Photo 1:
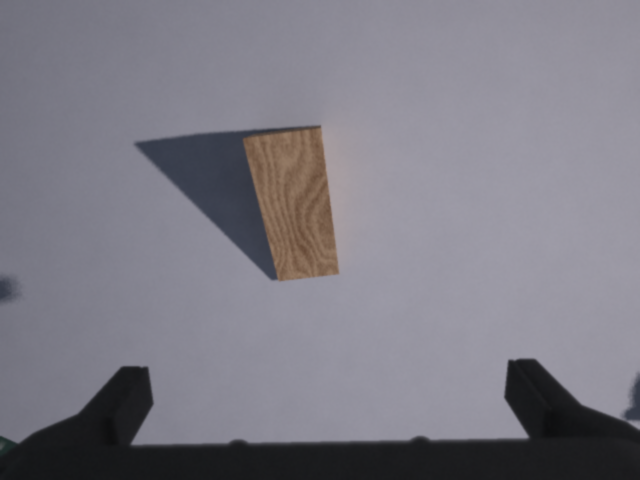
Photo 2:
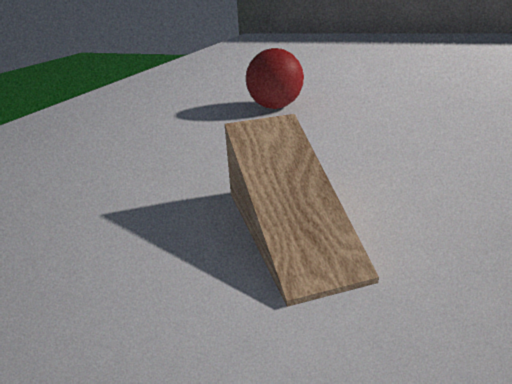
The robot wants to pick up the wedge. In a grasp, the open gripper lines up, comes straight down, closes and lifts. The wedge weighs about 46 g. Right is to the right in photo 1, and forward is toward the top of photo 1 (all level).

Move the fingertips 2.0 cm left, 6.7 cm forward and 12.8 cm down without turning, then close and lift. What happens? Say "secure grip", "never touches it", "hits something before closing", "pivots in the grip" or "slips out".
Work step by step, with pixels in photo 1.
Open fingertips: [188, 133] and [387, 129]
Their height above the table: 1.7 cm
Way in: clear.
The fingers overlap it by 2.5 cm from their tips.
Width at the pads: 3.8 cm
Once gripped, the pads press on it head-on.
Weight: about 46 g
Center of mass: [294, 188], 3.0 cm horizontally from the middle of where it's gripped
The pads can hold that.
Answer: secure grip
